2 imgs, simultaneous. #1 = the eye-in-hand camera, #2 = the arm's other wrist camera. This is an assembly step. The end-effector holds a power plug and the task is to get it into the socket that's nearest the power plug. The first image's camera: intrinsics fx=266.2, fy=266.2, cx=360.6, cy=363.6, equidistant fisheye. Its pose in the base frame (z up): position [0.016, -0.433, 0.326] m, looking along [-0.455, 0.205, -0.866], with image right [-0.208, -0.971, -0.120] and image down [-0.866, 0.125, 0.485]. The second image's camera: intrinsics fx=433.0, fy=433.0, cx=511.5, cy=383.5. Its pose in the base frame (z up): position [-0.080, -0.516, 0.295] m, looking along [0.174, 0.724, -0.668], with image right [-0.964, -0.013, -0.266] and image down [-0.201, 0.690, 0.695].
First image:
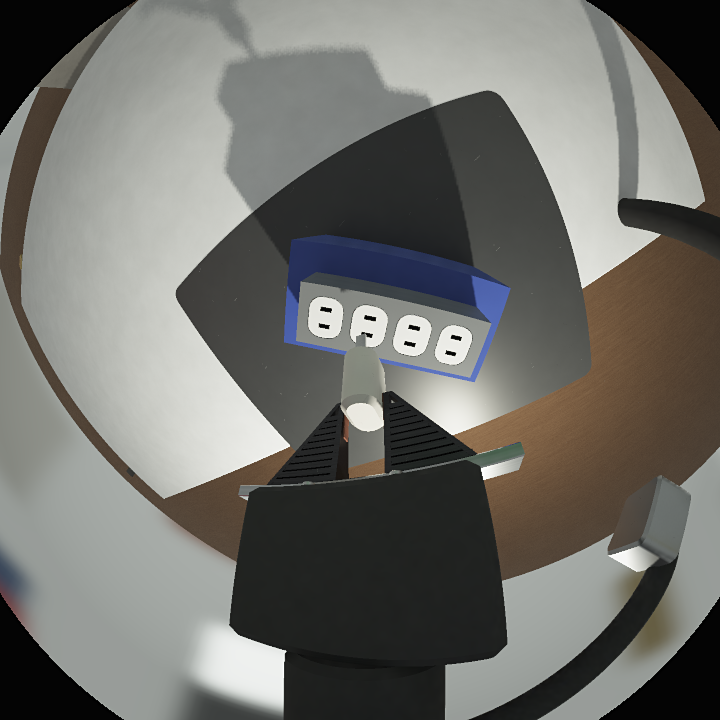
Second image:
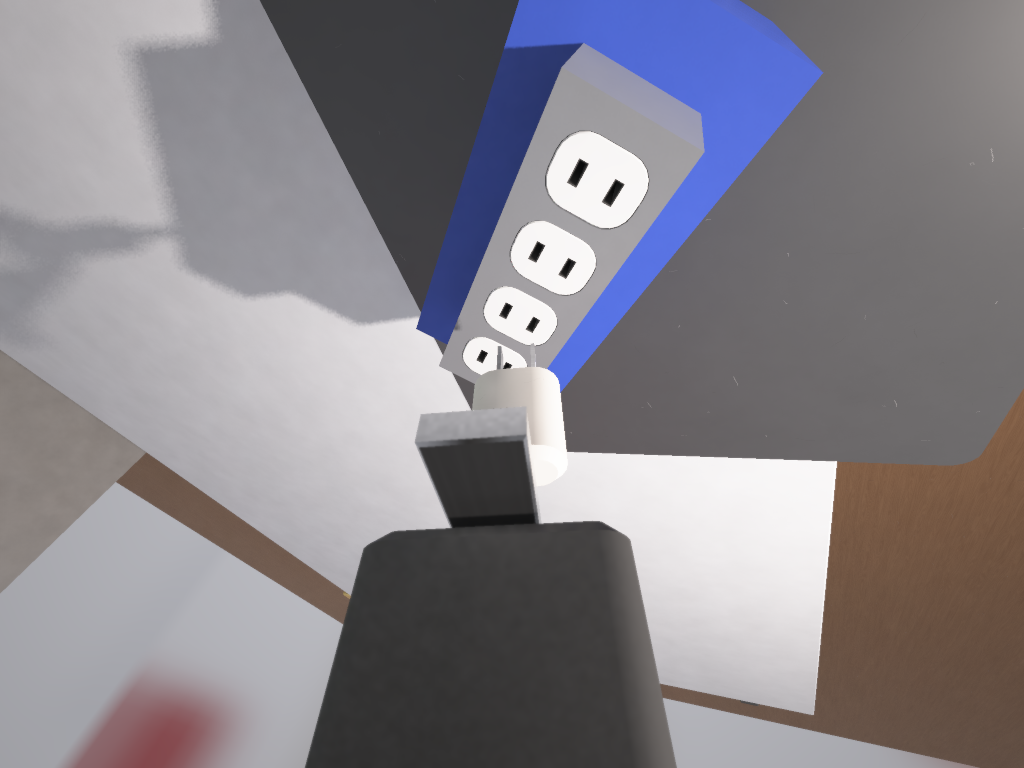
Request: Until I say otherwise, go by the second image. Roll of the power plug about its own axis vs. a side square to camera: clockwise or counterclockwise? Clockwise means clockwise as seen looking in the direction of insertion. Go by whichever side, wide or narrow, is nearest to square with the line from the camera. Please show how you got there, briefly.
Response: Across its leading end, its midline runs from (498,351) to (534,348)
Square to the camera, that would run from (498,350) to (534,350)
So it's rolled about 6° counterclockwise
Answer: counterclockwise
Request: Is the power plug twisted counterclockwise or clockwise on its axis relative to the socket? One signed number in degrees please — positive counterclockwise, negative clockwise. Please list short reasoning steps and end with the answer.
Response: Across its leading end, its midline runs from (498,351) to (534,348)
Matched to the socket, that would run from (499,344) to (533,355)
So it's rolled about 29° counterclockwise
Answer: 29
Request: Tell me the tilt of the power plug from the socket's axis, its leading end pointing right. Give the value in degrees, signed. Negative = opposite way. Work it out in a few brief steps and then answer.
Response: Leading end at (516,350)
20 mm back along its center line: (516,385)
If it were straight, that would be at (502,386)
The difference has a component of 12.9 px right
At about 2.78 px/mm, that's 12.9 / 2.78 = 4.6 mm
Its tail end leans asin(4.6 / 20) = 13° that way, so its leading end points left
Answer: -13
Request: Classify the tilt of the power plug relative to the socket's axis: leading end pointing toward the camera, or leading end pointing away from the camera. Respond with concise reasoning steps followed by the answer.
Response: Leading end at (516,350)
20 mm back along its center line: (516,385)
If it were straight, that would be at (502,386)
The difference has a component of 4.6 px toward the camera
At about 1.84 px/mm, that's 4.6 / 1.84 = 2.5 mm
Its tail end leans asin(2.5 / 20) = 7° that way, so its leading end points away from the camera
Answer: away
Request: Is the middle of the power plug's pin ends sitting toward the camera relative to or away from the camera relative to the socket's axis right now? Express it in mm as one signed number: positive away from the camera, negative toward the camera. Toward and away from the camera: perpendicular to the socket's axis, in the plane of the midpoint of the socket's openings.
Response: 0.4
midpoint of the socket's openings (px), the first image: (368,326)
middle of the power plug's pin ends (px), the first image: (364,342)
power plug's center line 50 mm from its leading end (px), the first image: (364,404)
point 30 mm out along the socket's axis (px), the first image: (363,344)
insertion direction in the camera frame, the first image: [0.12, -0.48, 0.87]
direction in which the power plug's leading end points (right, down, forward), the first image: [0.01, -0.68, 0.73]
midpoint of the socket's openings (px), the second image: (519,318)
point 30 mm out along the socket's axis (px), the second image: (498,365)
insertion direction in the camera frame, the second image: [0.27, -0.70, 0.67]
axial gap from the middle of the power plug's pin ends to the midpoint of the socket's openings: 18.3 mm
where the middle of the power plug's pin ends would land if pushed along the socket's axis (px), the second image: (527,322)
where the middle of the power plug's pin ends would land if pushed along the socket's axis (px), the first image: (367,331)
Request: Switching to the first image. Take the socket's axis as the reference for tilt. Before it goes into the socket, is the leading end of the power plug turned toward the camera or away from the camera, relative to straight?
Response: toward
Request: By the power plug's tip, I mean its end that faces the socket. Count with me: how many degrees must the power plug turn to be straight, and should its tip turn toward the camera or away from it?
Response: 12 degrees, away from the camera.
